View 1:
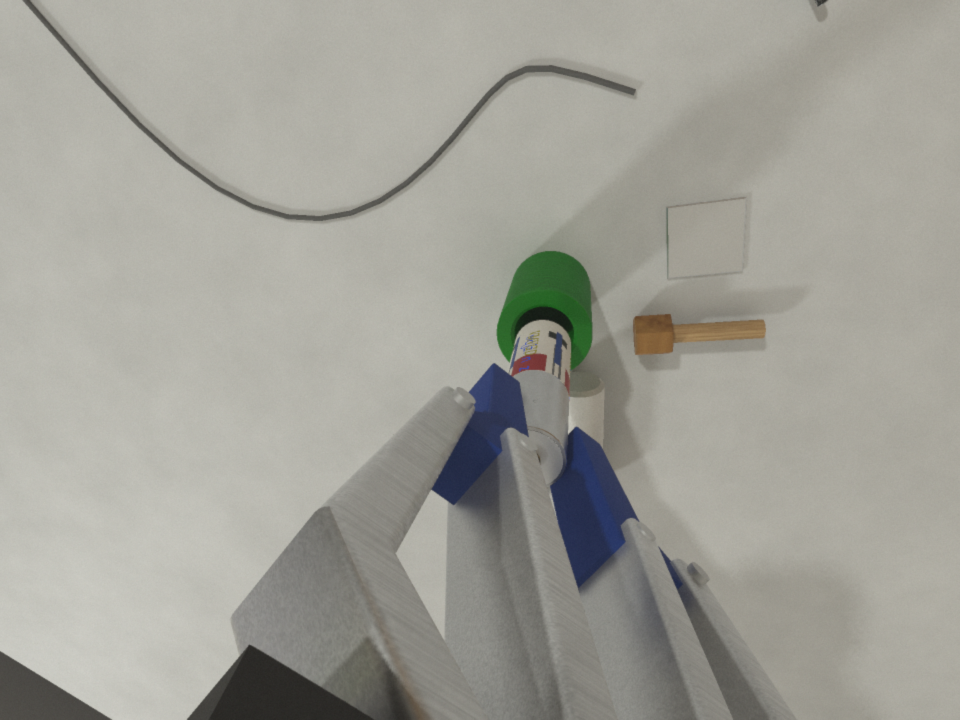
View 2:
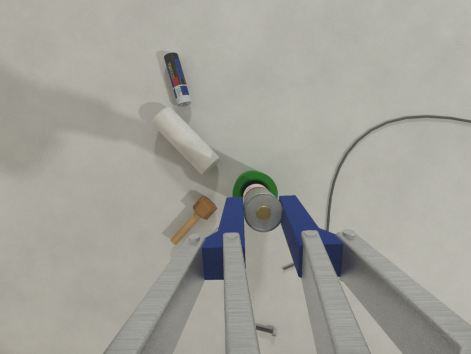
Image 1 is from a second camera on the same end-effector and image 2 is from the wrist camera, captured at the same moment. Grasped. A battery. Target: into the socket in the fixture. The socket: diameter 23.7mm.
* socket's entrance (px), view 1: [543, 335]
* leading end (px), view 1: [542, 345]
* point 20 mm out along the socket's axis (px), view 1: [540, 358]
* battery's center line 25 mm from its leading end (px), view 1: [538, 377]
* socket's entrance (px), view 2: [255, 194]
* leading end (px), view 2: [256, 197]
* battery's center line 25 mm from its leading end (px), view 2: [258, 201]
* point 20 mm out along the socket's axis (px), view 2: [256, 197]
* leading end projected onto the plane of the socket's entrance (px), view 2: [255, 195]
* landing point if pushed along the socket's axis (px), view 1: [544, 333]

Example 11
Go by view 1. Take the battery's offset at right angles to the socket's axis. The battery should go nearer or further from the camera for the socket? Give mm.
Further, 1.0 mm.
